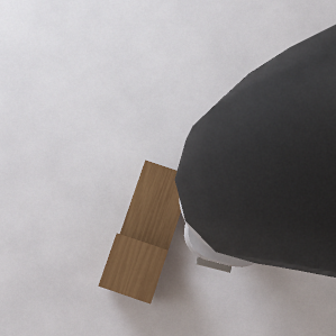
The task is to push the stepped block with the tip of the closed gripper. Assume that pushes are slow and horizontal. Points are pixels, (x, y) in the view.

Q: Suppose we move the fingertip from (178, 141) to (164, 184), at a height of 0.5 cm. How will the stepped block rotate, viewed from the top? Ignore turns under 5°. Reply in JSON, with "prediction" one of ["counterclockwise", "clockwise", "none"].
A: {"prediction": "none"}
